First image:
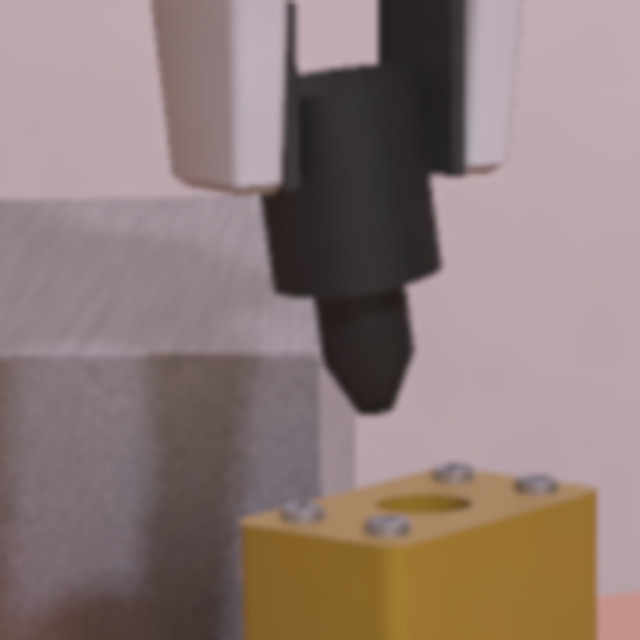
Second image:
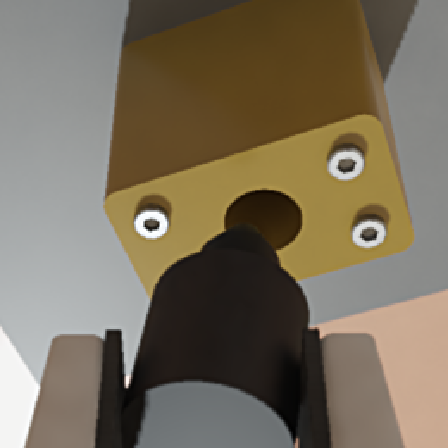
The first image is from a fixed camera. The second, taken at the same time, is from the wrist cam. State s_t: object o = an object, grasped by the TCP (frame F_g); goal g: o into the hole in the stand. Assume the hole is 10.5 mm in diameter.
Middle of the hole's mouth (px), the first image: [423, 504]
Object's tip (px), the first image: [376, 411]
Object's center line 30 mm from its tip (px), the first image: [338, 139]
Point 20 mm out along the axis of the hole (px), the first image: [421, 321]
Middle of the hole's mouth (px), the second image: [263, 221]
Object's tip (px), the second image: [244, 236]
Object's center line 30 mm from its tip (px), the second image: [212, 404]
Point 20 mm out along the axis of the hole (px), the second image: [268, 320]
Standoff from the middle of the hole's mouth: 0.98 cm
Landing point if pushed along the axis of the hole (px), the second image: [242, 190]
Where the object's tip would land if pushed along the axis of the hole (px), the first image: [377, 499]

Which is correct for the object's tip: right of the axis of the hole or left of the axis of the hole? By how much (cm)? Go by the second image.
Left, 0.25 cm

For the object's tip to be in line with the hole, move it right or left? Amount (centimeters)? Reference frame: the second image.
Right, 0.25 cm

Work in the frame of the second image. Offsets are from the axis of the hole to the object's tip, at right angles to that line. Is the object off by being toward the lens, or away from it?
Toward the lens, 5.2 mm.

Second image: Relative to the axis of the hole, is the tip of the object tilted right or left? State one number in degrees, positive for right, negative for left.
+8

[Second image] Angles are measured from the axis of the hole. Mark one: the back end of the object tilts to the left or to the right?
left
